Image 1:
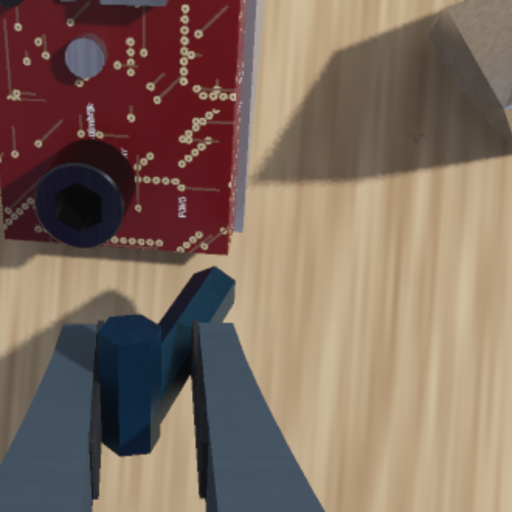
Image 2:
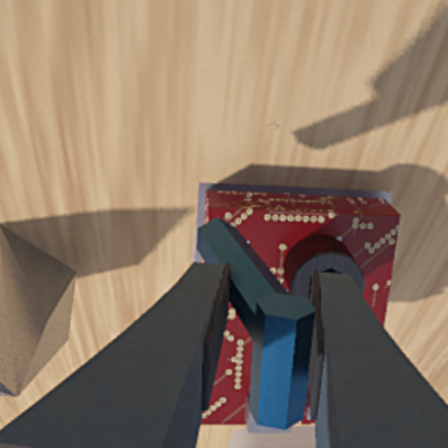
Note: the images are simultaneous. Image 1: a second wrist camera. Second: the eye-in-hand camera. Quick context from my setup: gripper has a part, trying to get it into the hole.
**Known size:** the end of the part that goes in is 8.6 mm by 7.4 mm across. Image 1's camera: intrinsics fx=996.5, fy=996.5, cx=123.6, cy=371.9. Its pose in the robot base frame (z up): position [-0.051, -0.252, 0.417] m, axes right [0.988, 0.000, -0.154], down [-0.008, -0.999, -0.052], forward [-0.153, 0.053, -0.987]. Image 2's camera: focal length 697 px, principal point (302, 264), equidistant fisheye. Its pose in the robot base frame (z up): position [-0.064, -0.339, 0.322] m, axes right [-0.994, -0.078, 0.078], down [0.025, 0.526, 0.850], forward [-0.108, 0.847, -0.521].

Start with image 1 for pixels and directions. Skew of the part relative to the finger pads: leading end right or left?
Right
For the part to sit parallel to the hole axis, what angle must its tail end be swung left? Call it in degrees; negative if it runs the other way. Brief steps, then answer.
Leading end at (214, 286)
30 mm back along its center line: (155, 377)
If it were straight, that would be at (192, 385)
The difference has a component of 37.6 px left
At about 6.77 px/mm, that's 37.6 / 6.77 = 5.6 mm
Its tail end leans asin(5.6 / 30) = 11° that way, so its leading end points right
Answer: -11
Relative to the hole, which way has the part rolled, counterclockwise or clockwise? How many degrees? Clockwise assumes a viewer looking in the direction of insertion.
0 degrees
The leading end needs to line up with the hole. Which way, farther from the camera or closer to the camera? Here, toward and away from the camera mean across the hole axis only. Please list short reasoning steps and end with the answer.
Image 1: leading end at (214, 286), hole at (78, 207)
Image 2: leading end at (215, 236), hole at (328, 288)
Let g be the gap along the axis, d the offset away from image 1's camera, and s the offset to the right in image 1
s ≈ 26.6 mm
In image 1 it looks 0.8 mm out along the axis: 0.47 g + 0.87 d - 0.14 s = 0.8
In image 2 it looks -18.6 mm out along the axis: 0.45 g - 0.59 d - 0.67 s = -18.6
Solving: g = 3.0 mm, d = 3.6 mm
Answer: Closer
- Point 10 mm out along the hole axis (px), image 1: (65, 233)
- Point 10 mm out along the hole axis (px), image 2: (338, 308)
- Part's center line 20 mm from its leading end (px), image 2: (244, 277)
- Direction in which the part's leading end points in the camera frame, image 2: [-0.35, -0.38, 0.86]
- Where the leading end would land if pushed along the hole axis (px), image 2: (214, 231)
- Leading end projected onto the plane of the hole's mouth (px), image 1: (216, 277)
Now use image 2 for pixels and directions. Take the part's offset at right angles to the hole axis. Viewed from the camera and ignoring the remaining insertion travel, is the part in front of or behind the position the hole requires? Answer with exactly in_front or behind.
in_front
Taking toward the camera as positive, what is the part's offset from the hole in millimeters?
20.1 mm
